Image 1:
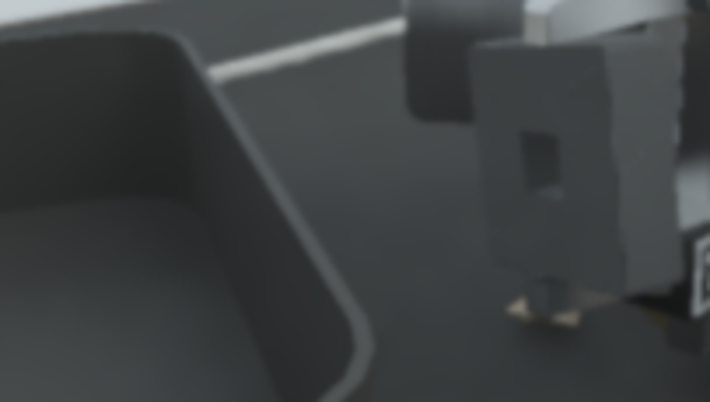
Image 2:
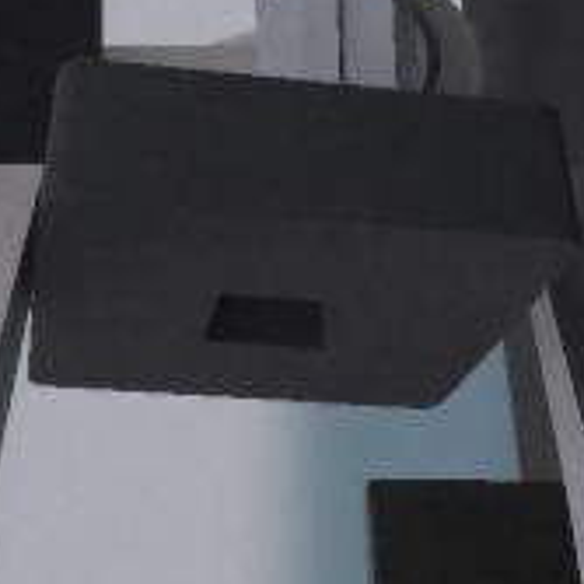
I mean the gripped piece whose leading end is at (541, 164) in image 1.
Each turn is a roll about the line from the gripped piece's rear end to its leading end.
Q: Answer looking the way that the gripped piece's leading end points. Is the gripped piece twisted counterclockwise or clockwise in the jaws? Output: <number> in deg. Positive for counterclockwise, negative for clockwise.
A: -11
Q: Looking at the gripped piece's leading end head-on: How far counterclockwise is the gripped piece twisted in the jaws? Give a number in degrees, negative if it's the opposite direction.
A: 11
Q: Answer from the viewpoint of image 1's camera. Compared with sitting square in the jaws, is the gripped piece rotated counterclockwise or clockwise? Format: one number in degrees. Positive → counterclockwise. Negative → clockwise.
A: 11
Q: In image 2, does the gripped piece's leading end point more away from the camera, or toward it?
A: away
